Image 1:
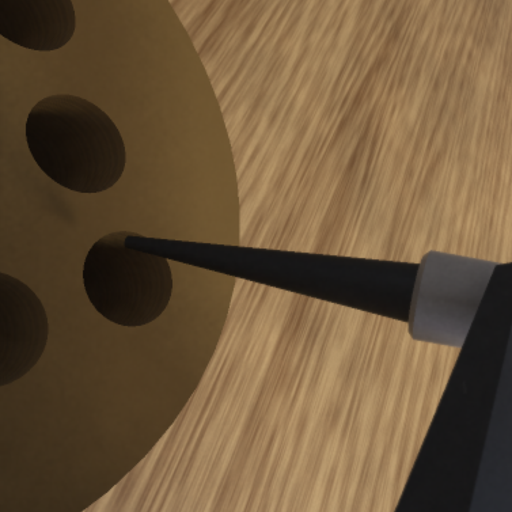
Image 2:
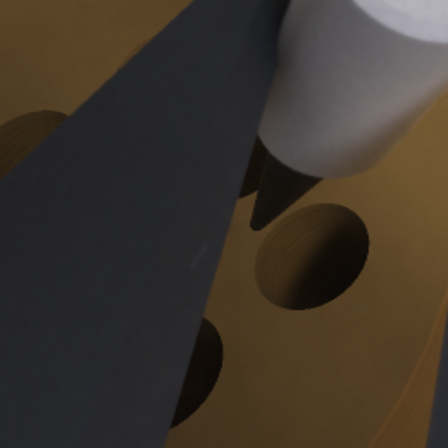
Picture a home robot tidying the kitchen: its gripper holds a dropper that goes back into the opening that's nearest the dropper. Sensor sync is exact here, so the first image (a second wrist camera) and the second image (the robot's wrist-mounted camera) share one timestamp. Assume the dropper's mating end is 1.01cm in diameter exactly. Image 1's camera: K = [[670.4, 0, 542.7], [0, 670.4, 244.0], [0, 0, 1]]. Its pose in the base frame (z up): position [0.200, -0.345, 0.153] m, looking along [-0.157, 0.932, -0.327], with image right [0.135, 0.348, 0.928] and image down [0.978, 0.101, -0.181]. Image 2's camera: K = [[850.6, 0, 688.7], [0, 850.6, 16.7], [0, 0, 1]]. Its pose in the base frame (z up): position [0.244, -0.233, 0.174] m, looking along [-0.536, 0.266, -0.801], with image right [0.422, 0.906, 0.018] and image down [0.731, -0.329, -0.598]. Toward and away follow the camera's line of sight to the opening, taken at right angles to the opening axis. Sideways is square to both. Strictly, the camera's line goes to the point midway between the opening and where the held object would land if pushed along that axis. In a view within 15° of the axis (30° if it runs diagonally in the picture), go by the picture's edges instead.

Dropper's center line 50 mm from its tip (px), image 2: (337, 100)
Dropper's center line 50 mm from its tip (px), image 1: (433, 296)
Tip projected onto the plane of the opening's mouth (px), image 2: (272, 240)
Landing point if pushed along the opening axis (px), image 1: (101, 248)
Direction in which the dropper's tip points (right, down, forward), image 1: [-0.98, -0.18, -0.08]
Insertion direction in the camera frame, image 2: [-0.02, 0.60, 0.80]
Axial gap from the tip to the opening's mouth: 6 mm
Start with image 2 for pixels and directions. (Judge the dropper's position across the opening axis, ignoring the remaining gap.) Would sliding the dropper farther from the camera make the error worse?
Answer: Yes
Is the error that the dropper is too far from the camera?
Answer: Yes
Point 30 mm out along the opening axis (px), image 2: (228, 161)
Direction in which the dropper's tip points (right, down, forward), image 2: [-0.53, 0.43, 0.73]
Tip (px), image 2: (257, 224)
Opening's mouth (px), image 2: (312, 254)
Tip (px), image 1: (127, 241)
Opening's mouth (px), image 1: (130, 278)
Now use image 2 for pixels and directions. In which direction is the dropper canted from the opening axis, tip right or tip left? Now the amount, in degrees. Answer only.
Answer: Left, 15 degrees
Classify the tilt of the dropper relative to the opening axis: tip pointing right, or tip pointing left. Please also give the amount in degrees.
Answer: Left, 15 degrees
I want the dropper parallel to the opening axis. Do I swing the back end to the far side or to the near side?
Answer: Far side
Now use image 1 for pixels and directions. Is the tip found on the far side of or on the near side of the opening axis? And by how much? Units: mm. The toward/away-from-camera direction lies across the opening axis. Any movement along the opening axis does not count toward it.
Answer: Near side, 3 mm
